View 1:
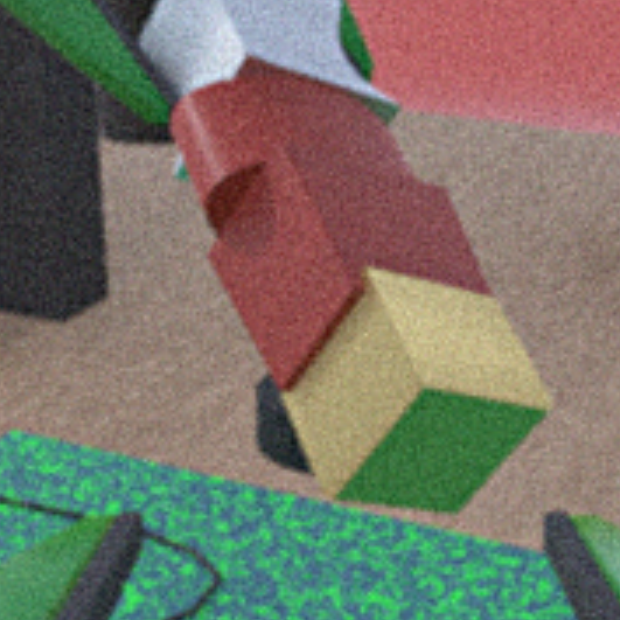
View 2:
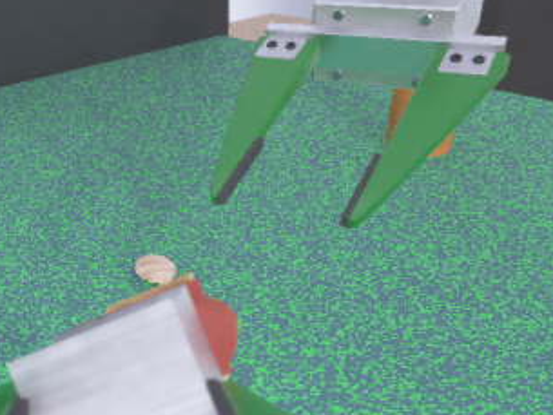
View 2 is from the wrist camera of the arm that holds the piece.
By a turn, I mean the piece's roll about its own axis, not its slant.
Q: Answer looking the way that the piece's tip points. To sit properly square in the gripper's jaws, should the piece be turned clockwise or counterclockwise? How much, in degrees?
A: 23 degrees clockwise
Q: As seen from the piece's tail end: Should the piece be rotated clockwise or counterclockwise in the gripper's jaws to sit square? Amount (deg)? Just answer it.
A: 23 degrees clockwise
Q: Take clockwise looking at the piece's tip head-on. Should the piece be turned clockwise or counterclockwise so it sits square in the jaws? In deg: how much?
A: 23 degrees counterclockwise
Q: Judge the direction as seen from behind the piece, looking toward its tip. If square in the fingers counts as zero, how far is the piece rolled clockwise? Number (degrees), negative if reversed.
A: -23
